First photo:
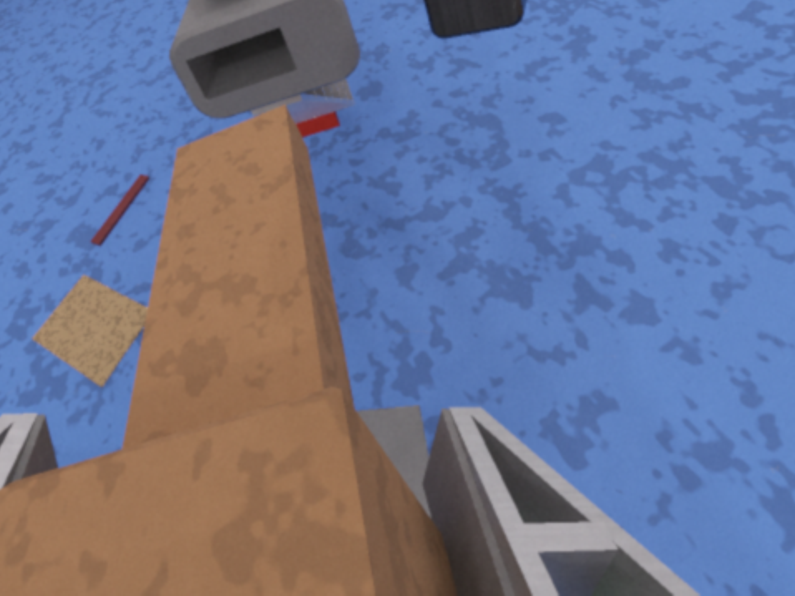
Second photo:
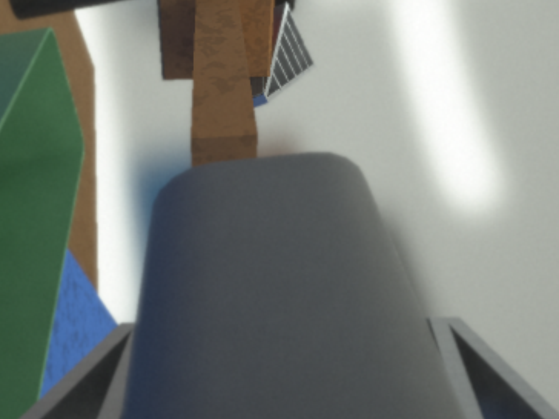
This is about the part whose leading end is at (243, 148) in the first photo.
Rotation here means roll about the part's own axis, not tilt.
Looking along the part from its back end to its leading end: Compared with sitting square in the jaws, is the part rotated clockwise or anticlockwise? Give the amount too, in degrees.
26 degrees anticlockwise
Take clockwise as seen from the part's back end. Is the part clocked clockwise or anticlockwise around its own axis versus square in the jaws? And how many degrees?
26 degrees anticlockwise
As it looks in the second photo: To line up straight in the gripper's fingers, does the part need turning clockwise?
No
